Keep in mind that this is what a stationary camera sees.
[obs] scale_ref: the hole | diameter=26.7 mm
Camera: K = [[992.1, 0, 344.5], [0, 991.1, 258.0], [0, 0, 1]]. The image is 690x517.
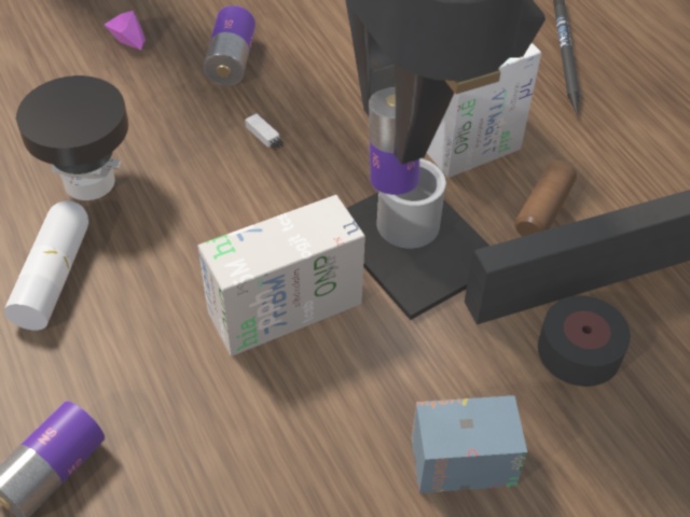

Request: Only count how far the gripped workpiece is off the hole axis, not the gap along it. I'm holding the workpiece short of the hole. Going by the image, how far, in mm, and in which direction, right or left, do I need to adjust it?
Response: 9.5 mm, right
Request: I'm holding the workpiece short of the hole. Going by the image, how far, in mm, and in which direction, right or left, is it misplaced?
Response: 9.5 mm, left
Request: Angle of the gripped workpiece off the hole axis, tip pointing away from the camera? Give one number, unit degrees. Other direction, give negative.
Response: -6
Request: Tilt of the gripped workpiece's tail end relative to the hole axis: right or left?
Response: Left
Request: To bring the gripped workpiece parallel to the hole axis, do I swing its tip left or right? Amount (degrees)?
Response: Left, 3°
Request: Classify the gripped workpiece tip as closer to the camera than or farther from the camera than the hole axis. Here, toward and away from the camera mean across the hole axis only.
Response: Closer
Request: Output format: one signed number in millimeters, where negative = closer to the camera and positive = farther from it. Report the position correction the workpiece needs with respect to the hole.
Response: 4.7
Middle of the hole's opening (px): (412, 180)
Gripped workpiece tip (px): (394, 179)
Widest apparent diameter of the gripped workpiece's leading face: 49 px
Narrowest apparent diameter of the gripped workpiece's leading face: 32 px
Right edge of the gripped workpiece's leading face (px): (419, 180)
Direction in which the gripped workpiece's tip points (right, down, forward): [0.03, 0.71, 0.70]
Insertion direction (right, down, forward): [-0.02, 0.63, 0.77]
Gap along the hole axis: 4.5 mm
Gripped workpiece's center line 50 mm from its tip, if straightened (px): (400, 108)
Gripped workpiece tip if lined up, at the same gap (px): (413, 174)
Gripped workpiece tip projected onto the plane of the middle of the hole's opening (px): (394, 185)
